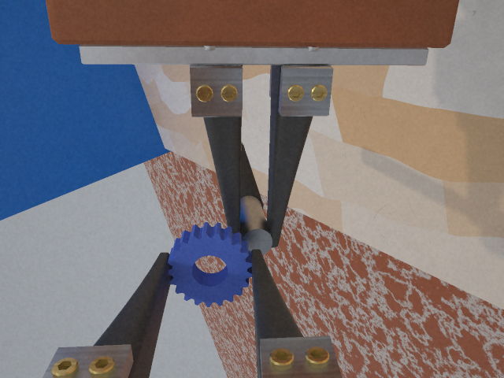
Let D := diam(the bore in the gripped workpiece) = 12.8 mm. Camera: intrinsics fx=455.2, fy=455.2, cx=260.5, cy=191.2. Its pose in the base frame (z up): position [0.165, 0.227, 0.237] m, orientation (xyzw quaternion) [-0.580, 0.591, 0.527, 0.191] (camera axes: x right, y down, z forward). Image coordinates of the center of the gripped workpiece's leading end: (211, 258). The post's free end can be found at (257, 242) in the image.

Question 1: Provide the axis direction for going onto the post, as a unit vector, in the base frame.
[0.00, 0.92, -0.38]

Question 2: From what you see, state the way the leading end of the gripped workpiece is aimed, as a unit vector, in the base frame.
[-0.02, 0.89, -0.45]

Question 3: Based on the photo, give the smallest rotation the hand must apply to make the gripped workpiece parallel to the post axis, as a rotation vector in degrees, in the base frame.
[4, 0, -1]

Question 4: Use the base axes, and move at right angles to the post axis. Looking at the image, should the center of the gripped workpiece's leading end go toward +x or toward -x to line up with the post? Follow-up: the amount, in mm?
3.4 mm -x

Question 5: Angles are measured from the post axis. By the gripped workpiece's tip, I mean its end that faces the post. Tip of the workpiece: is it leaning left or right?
Right.

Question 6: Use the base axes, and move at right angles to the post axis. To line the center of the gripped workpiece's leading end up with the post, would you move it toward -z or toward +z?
-z

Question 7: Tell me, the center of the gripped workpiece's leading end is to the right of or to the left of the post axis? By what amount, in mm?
18.4 mm left

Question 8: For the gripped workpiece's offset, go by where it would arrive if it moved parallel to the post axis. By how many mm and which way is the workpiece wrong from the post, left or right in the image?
18.4 mm left

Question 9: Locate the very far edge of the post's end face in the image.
(258, 256)

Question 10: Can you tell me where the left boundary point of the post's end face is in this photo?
(241, 245)

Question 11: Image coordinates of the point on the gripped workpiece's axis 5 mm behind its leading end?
(210, 265)

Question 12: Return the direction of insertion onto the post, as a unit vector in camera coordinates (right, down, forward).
[-0.13, -0.36, 0.92]

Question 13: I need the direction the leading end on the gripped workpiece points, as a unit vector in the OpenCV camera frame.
[-0.05, -0.37, 0.93]

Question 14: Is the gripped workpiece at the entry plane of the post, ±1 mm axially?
no

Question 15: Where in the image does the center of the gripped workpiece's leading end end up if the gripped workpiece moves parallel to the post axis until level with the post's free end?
(210, 248)
